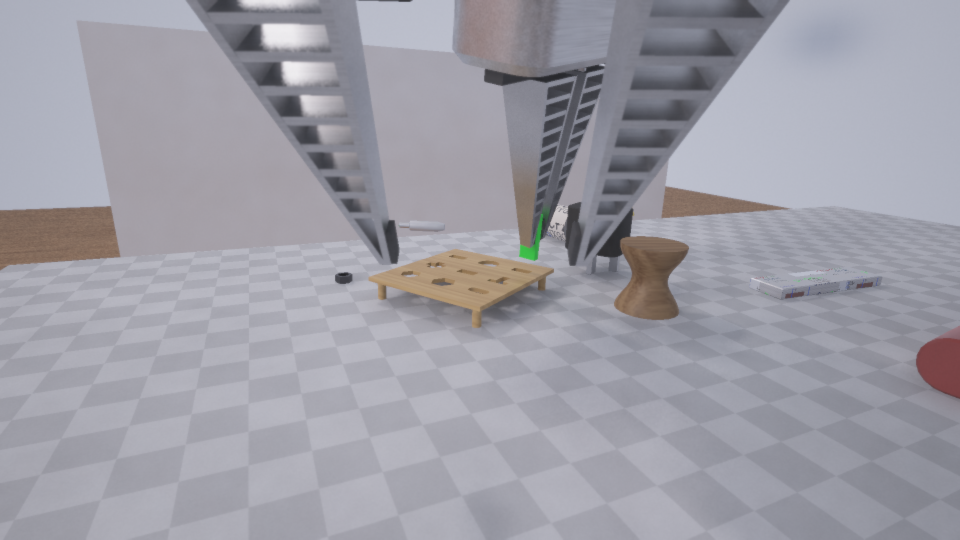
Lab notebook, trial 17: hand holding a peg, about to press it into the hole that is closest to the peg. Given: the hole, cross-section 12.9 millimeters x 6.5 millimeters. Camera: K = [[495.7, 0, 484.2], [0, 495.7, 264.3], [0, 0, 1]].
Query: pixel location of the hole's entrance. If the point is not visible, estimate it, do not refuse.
(521, 270)

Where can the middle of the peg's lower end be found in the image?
(528, 257)

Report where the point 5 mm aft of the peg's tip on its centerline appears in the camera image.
(529, 250)

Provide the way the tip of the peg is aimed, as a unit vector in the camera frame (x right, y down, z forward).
[-0.08, 0.94, 0.32]

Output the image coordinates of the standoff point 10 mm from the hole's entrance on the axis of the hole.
(522, 255)

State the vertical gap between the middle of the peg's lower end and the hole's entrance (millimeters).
9

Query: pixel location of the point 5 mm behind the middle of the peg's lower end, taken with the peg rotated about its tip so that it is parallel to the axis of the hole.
(528, 250)

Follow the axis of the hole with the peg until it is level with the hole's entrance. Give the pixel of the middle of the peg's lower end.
(527, 271)

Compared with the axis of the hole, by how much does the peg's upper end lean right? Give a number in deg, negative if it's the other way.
3

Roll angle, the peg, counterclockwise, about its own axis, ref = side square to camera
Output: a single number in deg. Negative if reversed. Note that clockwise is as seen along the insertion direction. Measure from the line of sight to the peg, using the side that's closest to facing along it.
-28

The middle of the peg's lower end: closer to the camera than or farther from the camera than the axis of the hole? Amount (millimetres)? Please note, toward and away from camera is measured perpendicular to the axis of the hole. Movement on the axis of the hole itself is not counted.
1 mm closer
